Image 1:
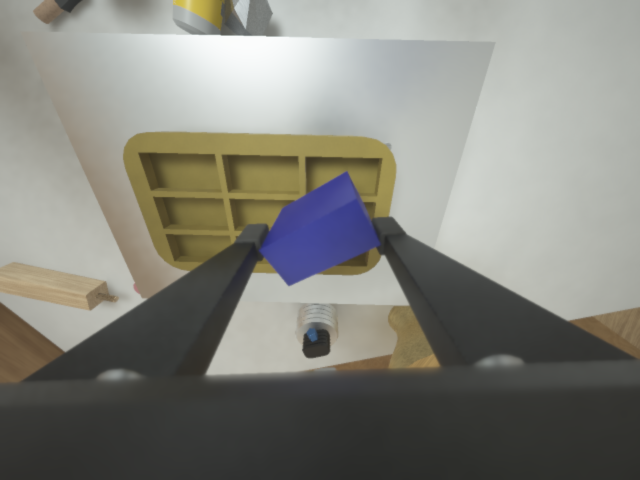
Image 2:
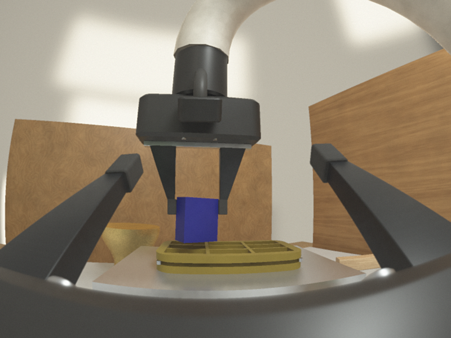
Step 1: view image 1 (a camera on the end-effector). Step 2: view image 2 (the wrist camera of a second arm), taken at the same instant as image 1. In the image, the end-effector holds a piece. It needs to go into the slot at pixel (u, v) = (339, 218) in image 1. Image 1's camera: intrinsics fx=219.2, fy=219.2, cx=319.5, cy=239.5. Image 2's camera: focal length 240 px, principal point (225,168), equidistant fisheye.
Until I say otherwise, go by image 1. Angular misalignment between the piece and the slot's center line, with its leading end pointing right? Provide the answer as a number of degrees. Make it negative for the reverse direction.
2

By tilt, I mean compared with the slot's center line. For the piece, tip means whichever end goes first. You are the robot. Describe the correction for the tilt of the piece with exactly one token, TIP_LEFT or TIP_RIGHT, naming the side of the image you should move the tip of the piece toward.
TIP_LEFT

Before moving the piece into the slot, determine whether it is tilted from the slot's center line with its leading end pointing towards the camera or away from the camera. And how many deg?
Towards, 1 degree

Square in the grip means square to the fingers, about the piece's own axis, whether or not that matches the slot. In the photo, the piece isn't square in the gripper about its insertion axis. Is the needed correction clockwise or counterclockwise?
Clockwise

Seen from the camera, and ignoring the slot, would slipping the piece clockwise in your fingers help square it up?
Yes

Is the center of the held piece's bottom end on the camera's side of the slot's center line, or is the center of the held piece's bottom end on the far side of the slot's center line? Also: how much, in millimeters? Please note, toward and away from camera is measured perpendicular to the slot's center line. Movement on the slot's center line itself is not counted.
Camera's side, 12.3 mm

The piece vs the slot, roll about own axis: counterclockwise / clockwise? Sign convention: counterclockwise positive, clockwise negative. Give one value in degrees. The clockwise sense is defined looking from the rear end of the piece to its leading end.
32

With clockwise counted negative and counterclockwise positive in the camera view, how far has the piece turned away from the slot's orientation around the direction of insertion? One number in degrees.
+32°
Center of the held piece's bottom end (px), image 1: (322,205)
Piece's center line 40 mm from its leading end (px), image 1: (319,237)
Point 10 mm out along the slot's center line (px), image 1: (340,224)
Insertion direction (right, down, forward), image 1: [0.02, -0.46, 0.89]
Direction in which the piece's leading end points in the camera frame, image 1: [0.04, -0.47, 0.88]
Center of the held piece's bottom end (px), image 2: (196,240)
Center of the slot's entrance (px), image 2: (186,246)
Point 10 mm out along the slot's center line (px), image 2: (186,238)
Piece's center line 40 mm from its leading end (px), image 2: (197,205)
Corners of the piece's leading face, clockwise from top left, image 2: (175,240), (207,238), (217,241), (183,243)
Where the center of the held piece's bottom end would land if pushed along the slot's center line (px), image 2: (196,248)
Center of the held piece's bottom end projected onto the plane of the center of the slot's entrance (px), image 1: (322,201)

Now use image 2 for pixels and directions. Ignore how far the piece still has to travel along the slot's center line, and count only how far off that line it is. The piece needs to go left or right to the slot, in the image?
Left

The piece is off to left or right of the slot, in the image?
Right
